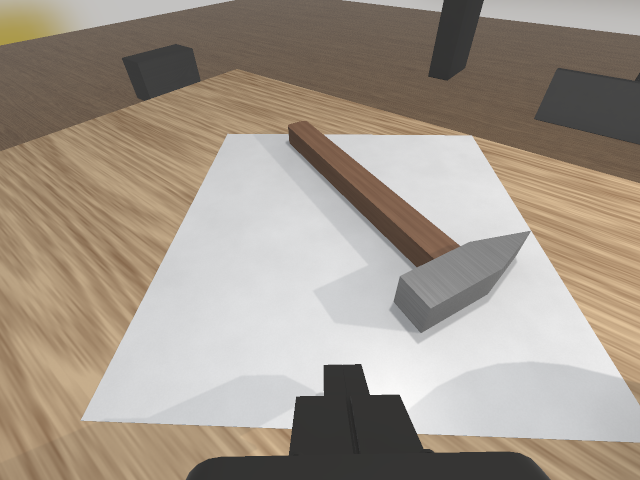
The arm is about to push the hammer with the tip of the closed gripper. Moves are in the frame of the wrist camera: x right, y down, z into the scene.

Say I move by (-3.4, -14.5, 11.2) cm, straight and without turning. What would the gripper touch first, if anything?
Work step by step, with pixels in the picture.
Path of the gripper's tip: (342, 375) to (292, 146)
Height above the table: 1.5 cm to 4.1 cm
Nothing is in the way.
Answer: Nothing

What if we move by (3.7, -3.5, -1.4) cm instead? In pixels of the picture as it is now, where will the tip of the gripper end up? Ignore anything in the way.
(426, 310)

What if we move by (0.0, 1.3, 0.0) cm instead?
(342, 402)

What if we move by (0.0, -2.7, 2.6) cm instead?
(339, 309)

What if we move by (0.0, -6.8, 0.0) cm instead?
(342, 237)

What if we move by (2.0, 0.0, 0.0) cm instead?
(382, 375)

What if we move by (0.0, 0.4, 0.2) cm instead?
(342, 382)

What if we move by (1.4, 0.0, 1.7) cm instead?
(365, 362)

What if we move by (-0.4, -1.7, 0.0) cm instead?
(333, 340)
